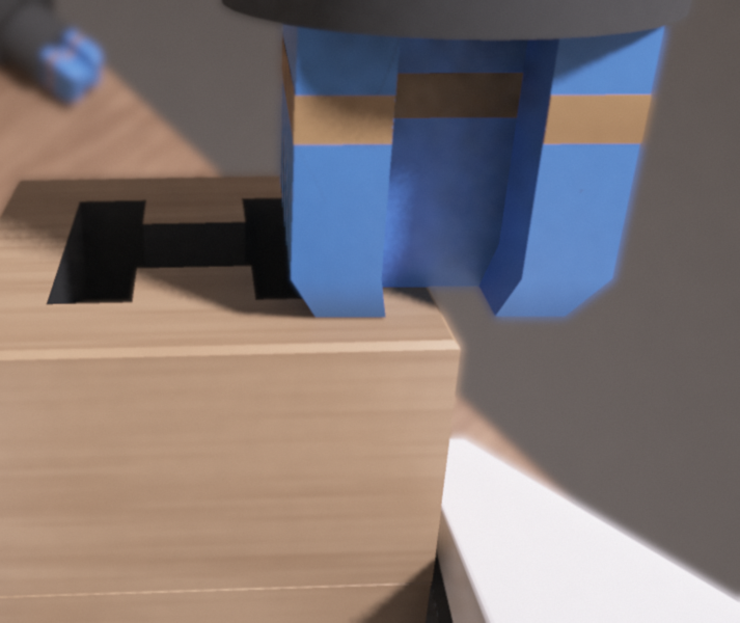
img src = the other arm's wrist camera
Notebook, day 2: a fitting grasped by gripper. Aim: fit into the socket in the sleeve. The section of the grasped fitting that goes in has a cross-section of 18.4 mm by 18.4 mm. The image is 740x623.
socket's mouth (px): (194, 243)
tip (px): (418, 265)
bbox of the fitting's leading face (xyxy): [302, 224, 556, 317]
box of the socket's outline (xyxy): [47, 197, 336, 303]
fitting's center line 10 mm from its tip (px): (432, 120)
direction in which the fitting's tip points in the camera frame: [0.01, 0.89, 0.46]
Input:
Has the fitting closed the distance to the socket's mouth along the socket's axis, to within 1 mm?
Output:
yes
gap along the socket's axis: 0.000 m
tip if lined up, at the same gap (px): (194, 241)
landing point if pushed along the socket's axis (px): (418, 267)
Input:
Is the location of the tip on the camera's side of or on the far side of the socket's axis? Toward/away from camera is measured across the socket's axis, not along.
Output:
camera's side
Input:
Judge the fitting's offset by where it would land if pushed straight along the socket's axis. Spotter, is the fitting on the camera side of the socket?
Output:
Yes
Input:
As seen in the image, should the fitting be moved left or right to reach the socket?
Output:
Left
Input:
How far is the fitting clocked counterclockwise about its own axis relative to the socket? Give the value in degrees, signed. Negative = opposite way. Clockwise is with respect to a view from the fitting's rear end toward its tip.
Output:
-3
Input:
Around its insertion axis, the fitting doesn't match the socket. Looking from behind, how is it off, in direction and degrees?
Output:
Clockwise by 3°
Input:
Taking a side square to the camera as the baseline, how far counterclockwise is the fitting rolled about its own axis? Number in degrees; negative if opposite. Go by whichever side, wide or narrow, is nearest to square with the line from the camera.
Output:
12
